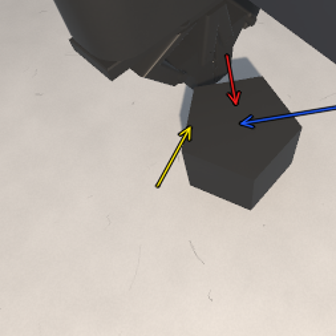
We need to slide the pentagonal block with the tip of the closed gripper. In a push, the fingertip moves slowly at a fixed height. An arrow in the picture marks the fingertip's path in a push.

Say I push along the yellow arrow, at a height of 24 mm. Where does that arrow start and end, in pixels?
From (157, 186) to (189, 127)

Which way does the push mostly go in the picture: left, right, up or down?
up

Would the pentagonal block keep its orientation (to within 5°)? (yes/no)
no
